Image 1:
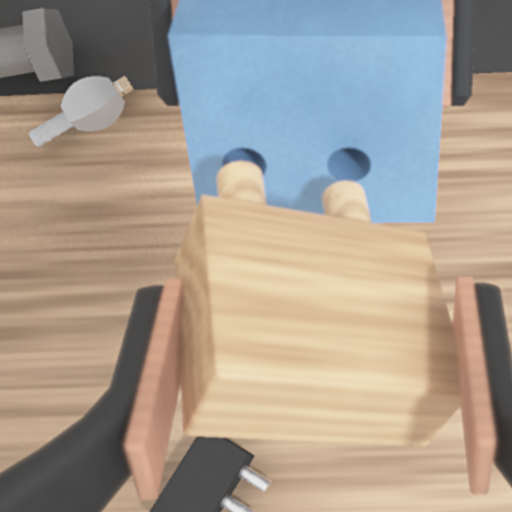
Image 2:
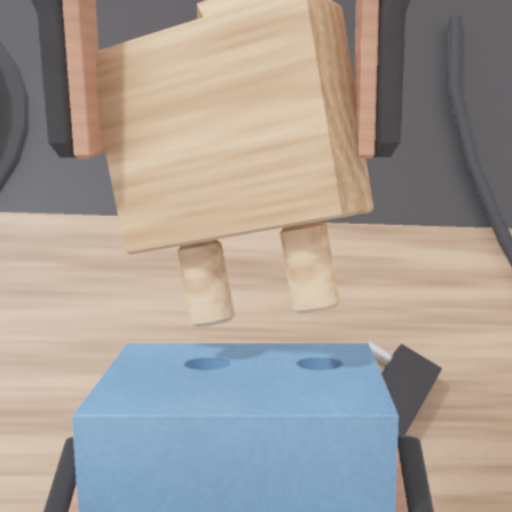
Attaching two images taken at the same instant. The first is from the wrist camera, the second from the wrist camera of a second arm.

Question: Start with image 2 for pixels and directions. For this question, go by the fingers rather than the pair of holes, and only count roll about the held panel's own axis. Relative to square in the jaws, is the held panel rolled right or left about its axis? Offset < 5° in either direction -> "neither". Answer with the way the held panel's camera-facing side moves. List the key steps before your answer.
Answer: Across its tip, its midline runs from [195, 325] to [338, 307]
Square in the fingers, that would run from [185, 330] to [342, 302]
So it's rolled about 24° left
Answer: left
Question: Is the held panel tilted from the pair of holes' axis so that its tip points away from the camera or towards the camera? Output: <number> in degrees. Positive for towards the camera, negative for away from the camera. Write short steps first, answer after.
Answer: If it were straight, the held panel would be seen about 78° from end-on
It's seen about 84° from end-on
Its tail end leans 84 - 78 = 6° away from the camera, so its tip points towards the camera
Answer: 6
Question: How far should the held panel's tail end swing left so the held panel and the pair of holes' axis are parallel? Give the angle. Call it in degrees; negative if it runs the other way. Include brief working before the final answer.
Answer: Tip at [263, 316]
30 mm back along its center line: [225, 102]
If it were straight, that would be at [262, 97]
The difference has a component of 37.6 px left
At about 7.37 px/mm, that's 37.6 / 7.37 = 5.1 mm
Its tail end leans asin(5.1 / 30) = 10° that way, so its tip points right
Answer: -10
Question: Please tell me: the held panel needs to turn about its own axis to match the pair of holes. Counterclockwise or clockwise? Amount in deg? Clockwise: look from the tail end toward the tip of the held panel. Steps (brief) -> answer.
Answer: Across its tip, its midline runs from [195, 325] to [338, 307]
Matched to the pair of holes, that would run from [185, 330] to [342, 302]
So it's rolled about 24° clockwise
Answer: counterclockwise, 24°
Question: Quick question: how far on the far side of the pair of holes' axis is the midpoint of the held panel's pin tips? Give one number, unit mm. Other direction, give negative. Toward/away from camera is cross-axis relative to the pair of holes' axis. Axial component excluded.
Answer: -2.3
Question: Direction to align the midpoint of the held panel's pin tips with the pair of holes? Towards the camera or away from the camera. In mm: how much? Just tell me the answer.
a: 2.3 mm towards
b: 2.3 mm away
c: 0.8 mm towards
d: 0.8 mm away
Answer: b
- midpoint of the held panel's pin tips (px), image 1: [292, 184]
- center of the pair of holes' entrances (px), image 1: [296, 165]
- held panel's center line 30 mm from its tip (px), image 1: [320, 348]
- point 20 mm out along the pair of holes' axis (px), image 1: [289, 252]
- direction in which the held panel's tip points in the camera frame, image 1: [-0.20, -0.73, 0.65]
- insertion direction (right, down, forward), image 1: [-0.03, -0.67, 0.74]
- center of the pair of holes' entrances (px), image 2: [263, 363]
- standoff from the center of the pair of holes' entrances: 7.6 mm
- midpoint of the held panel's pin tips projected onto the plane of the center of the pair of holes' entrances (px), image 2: [264, 367]
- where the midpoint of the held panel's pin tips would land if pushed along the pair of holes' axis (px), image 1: [295, 153]
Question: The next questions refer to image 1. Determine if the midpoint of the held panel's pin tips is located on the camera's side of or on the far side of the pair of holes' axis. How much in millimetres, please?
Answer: camera's side, 2.3 mm
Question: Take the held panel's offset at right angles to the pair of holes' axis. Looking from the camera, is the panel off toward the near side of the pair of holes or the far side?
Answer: Near side
